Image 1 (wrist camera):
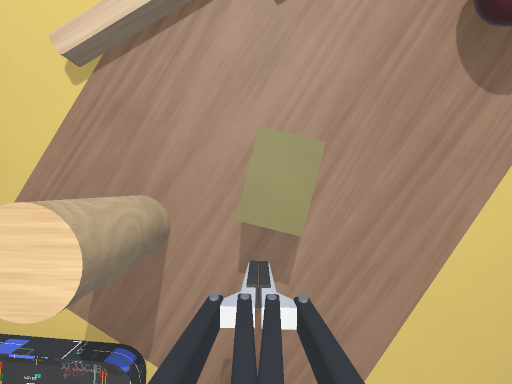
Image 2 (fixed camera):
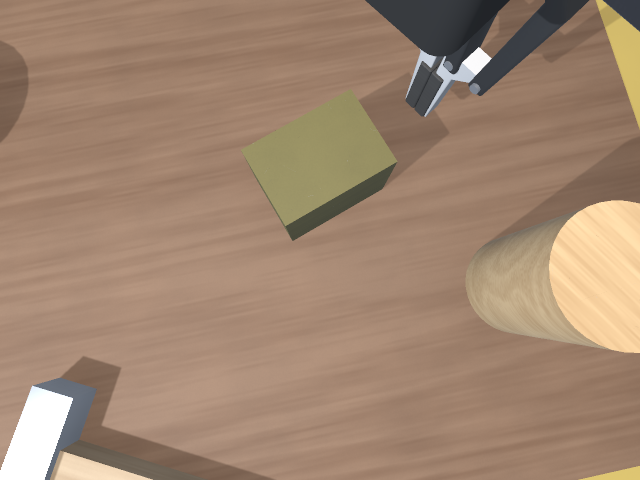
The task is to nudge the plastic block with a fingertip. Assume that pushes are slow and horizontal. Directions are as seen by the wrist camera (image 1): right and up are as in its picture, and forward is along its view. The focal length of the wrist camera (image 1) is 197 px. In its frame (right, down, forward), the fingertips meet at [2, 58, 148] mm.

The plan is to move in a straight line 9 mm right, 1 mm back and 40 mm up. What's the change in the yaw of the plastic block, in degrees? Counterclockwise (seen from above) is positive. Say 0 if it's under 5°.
0
